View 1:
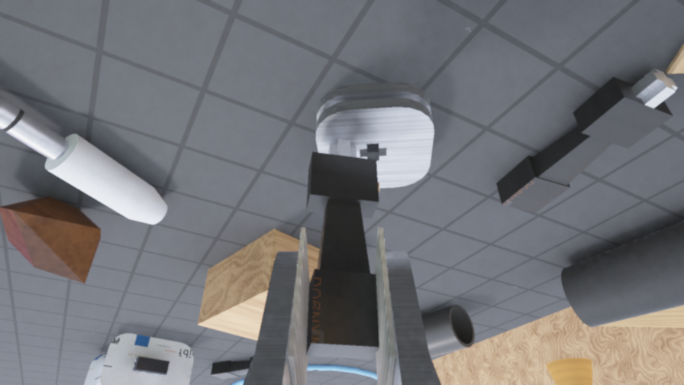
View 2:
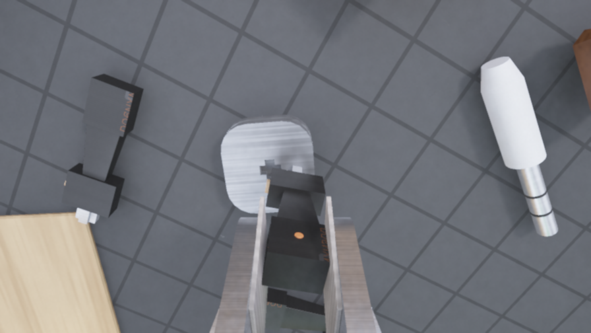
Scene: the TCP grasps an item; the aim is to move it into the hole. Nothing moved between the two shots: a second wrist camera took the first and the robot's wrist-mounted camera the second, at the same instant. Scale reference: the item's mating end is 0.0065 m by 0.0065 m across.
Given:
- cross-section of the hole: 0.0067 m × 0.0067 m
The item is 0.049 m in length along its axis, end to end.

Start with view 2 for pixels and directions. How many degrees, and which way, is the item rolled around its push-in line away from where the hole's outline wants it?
16° clockwise.
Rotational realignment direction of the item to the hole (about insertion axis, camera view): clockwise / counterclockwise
counterclockwise
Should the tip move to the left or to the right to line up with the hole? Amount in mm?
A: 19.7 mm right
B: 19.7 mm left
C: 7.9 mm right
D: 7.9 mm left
D
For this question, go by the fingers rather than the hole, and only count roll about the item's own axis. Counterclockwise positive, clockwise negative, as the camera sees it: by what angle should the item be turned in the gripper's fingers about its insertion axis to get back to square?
11°
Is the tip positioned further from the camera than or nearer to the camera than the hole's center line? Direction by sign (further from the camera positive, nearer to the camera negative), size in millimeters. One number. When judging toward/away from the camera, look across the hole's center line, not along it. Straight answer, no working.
+1.2
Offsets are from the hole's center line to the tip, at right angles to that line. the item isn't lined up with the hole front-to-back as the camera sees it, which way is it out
back, away from the camera
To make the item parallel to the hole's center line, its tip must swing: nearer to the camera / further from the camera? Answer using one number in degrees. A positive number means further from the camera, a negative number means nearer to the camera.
0
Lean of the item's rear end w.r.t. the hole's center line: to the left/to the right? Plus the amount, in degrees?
0°
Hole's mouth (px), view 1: (373, 152)
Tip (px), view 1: (342, 148)
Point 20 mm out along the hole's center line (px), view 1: (376, 220)
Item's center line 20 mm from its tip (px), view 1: (342, 216)
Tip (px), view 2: (295, 175)
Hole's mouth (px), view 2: (270, 169)
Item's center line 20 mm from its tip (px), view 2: (295, 204)
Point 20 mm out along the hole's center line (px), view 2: (265, 198)
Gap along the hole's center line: 0.2 mm
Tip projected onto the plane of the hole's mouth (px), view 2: (295, 175)
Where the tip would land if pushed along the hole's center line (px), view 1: (342, 147)
